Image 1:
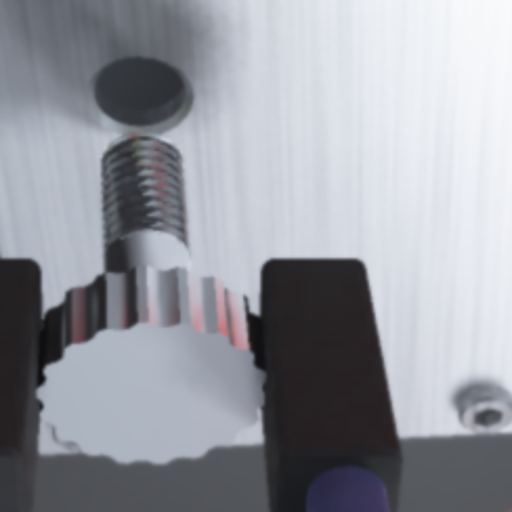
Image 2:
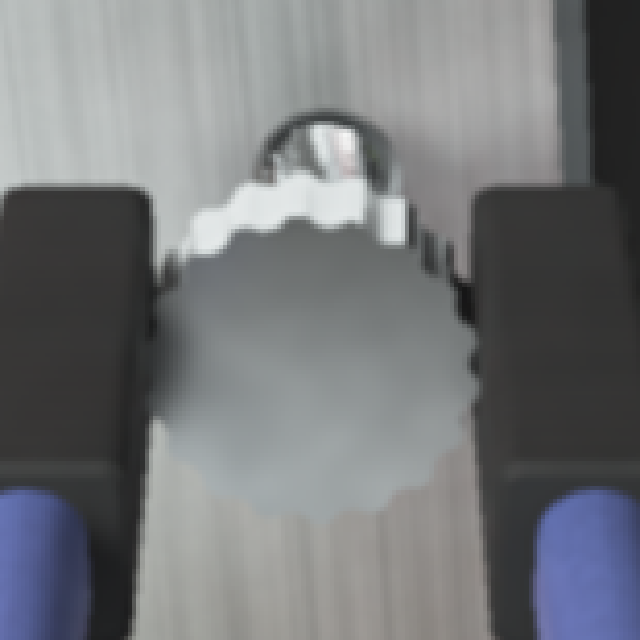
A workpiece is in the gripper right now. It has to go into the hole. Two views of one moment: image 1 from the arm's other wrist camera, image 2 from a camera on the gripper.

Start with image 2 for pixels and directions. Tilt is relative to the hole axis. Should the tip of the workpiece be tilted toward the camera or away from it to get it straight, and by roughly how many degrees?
Toward the camera, 2.2°
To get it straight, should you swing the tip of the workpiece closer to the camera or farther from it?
closer
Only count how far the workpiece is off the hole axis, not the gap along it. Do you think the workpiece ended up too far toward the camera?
Yes
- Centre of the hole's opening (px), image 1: [139, 97]
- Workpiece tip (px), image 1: [141, 159]
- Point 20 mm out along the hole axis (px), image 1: [138, 249]
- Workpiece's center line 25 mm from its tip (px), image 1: [151, 373]
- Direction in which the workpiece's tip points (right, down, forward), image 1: [-0.04, -0.67, 0.75]
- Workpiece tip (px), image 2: [324, 176]
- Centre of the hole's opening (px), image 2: [327, 177]
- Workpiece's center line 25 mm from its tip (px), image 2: [311, 352]
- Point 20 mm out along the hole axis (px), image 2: [329, 318]
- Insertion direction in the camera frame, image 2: [0.00, -0.32, 0.95]
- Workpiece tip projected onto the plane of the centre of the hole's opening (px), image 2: [324, 141]
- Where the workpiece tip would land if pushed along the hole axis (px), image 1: [142, 118]
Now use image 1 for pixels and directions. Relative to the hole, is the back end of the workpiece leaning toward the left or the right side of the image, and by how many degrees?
Toward the right side, 2.1 degrees
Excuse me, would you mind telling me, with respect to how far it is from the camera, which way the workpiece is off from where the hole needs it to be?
Too far from the camera
